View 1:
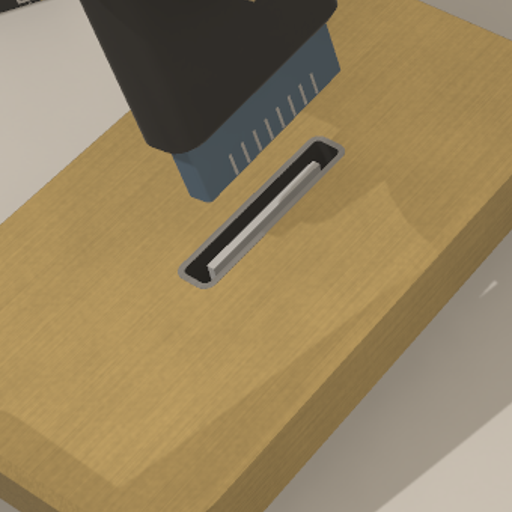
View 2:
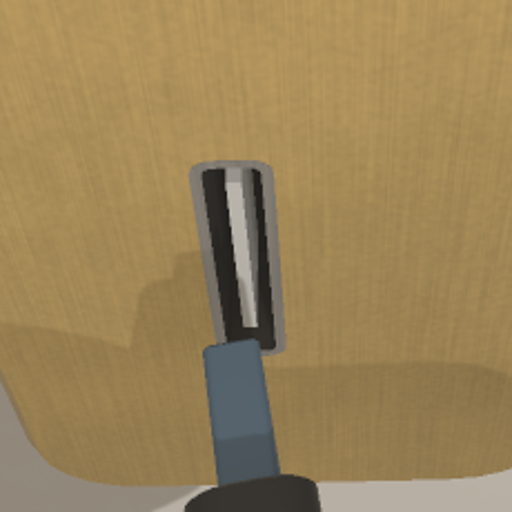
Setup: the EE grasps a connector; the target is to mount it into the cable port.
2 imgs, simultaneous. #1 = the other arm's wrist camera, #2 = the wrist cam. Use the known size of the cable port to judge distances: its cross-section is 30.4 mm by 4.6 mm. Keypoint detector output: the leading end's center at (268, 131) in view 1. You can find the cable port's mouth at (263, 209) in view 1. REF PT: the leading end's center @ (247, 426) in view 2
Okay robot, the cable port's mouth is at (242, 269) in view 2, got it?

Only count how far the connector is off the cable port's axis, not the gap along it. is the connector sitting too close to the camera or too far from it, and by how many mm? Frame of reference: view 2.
too far from the camera, 4.5 mm
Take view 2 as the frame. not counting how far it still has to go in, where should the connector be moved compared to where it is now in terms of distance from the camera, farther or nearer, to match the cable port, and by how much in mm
nearer, 4.5 mm
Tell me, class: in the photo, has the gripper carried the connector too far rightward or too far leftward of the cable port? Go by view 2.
It has carried it too far rightward.
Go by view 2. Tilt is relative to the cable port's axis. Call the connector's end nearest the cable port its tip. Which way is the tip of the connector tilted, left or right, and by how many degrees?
Left, 8 degrees
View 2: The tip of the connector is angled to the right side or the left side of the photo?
It is angled to the left side.
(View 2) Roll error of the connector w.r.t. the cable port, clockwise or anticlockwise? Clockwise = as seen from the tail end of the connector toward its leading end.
Anticlockwise
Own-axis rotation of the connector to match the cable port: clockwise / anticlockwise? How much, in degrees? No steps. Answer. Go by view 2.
Clockwise, 2°
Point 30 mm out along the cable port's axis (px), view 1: (222, 51)
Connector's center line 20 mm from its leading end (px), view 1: (223, 13)
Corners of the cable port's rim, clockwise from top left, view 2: (200, 168), (260, 166), (276, 350), (227, 351)
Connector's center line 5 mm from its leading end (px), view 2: (255, 488)
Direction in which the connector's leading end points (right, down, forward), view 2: [-0.16, -0.71, 0.68]
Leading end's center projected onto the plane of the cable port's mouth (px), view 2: (249, 295)
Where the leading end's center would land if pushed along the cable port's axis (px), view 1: (281, 189)
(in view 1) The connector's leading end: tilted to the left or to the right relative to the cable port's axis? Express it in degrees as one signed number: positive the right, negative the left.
6
